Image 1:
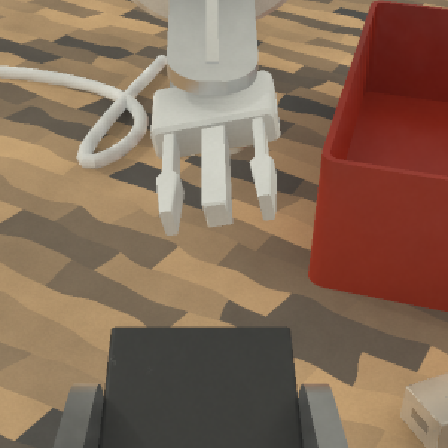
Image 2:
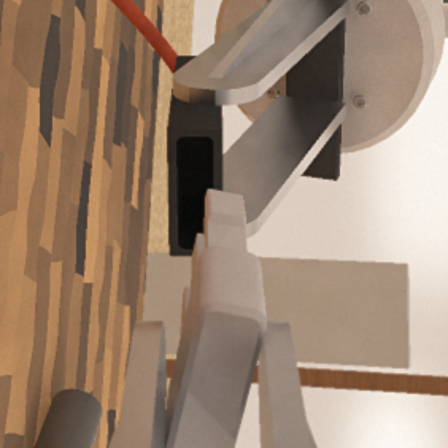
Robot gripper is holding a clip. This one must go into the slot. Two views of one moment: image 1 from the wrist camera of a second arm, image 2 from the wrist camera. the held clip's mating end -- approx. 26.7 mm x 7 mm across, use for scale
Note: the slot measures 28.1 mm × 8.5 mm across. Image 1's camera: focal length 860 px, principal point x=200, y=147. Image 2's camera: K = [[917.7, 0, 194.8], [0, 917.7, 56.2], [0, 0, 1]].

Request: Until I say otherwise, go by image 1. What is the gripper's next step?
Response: Roll the clip 12° anticlockwise, as seen from its back end. Move the clip 3.6 mm to the left and 3.7 mm further from the camera. Then push it straight in.

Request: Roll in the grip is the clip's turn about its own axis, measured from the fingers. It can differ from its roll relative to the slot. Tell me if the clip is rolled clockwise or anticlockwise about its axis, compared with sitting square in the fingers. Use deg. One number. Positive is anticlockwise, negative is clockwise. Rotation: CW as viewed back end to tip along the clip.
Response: -12

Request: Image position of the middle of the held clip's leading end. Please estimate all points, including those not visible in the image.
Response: x=217, y=215

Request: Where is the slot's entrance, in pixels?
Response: x=200, y=348

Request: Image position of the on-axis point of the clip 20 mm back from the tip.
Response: x=216, y=158

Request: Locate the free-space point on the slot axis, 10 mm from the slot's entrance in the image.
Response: x=200, y=308

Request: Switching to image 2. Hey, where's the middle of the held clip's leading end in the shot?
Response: x=212, y=247

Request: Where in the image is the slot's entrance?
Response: x=195, y=194

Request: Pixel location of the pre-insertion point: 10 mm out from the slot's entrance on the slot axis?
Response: x=194, y=212

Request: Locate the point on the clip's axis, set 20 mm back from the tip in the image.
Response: x=212, y=302

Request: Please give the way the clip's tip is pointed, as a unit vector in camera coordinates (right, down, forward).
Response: [0.01, -0.27, 0.96]

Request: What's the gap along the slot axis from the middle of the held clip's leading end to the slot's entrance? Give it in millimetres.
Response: 32.8 mm

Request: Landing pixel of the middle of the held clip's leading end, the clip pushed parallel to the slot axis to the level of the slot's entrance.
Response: x=211, y=179

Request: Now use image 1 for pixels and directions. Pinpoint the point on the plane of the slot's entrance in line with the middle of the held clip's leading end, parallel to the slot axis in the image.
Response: x=220, y=335

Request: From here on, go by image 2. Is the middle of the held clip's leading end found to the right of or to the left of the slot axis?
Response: right

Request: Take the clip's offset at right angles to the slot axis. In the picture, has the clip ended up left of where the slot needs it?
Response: No
